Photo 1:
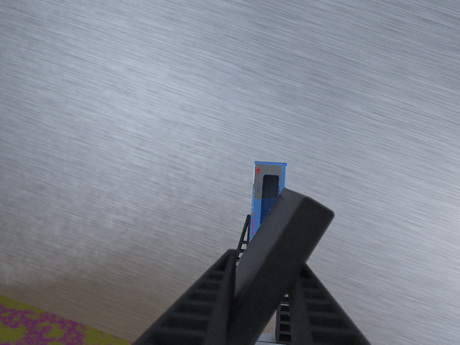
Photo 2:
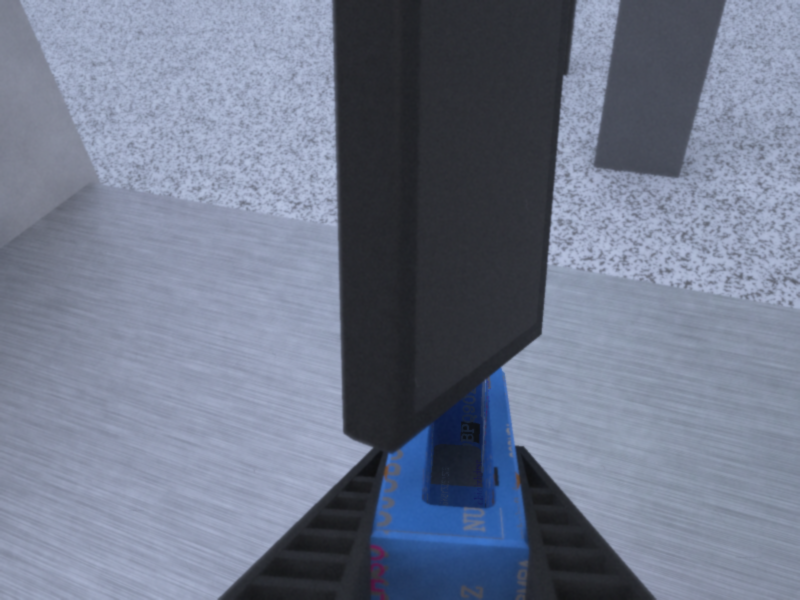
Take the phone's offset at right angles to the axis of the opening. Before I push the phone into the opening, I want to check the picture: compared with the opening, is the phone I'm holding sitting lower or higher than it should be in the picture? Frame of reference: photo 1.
lower
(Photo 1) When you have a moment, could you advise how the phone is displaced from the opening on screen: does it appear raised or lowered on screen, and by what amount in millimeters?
Lowered, 5.6 mm
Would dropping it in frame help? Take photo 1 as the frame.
No
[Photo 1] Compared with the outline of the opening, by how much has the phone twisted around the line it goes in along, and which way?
Clockwise, 28°.
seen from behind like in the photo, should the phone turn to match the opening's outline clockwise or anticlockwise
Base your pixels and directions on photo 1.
anticlockwise
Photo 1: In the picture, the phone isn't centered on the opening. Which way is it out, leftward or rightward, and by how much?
Leftward, 0.8 mm
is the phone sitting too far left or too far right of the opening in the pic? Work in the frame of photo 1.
too far left
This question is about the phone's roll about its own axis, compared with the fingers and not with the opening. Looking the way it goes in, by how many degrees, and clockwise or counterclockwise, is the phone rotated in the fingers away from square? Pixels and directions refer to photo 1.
It's rotated 28° clockwise away from square.
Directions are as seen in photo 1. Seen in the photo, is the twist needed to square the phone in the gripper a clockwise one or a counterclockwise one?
It's a counterclockwise twist.
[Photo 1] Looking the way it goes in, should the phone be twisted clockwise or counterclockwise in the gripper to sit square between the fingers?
It should be twisted counterclockwise in the gripper.
